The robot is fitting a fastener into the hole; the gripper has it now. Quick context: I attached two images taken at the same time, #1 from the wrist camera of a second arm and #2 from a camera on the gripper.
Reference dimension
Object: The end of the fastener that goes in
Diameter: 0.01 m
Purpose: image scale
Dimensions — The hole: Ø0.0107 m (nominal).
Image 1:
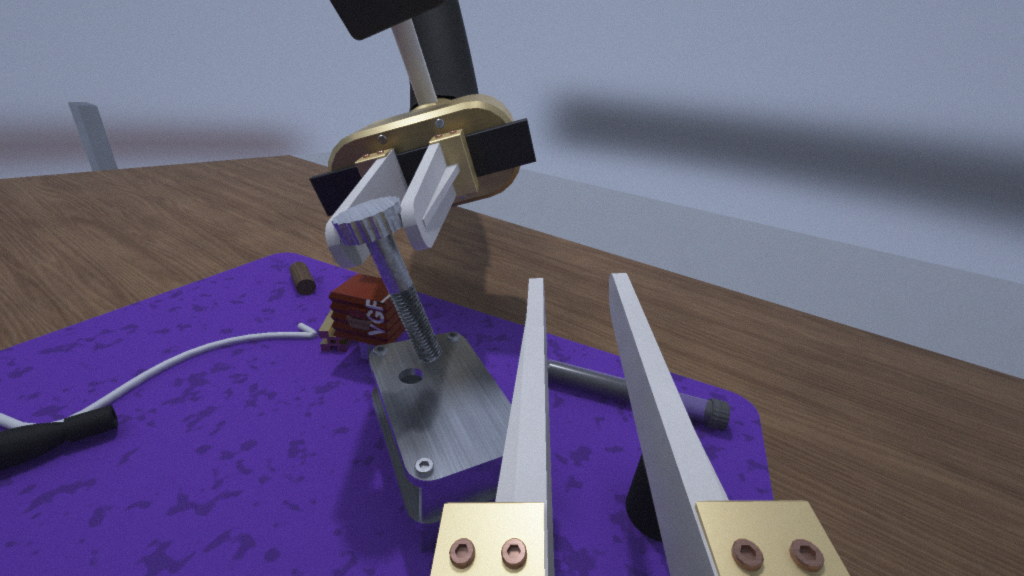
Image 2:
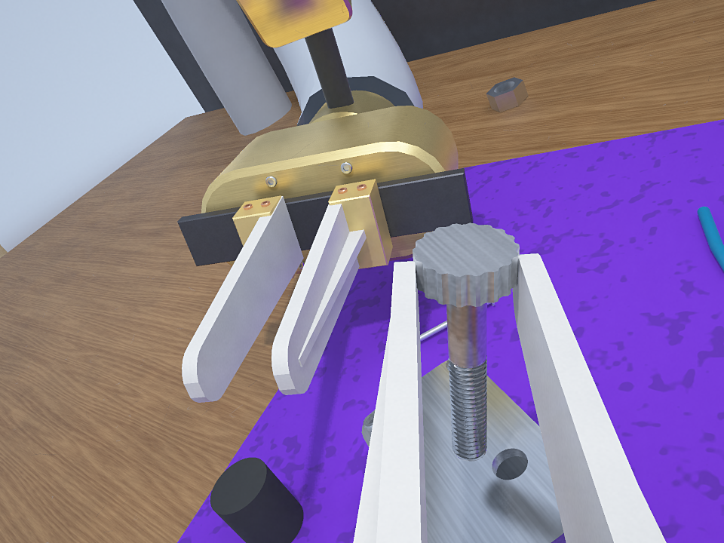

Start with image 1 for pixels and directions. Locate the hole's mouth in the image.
[411, 375]

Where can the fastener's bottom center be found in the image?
[430, 355]

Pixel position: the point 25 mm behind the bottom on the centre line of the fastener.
[409, 307]

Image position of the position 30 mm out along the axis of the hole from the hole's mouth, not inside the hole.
[410, 316]

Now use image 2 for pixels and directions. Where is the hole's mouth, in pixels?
[509, 463]

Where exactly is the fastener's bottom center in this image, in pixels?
[469, 448]

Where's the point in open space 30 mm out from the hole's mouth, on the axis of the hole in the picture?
[473, 396]

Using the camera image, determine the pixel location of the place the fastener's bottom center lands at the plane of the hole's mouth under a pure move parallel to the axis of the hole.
[483, 472]

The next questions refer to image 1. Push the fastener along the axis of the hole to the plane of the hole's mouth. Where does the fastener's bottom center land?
[430, 376]

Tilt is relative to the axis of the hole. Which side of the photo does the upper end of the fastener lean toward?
The left.

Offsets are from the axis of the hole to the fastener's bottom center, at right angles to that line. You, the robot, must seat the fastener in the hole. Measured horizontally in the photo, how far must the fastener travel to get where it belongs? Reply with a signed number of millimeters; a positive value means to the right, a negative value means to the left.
-8.1 mm

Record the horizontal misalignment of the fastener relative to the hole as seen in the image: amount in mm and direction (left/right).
8.1 mm right

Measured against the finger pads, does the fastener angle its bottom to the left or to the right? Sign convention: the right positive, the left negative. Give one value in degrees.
0
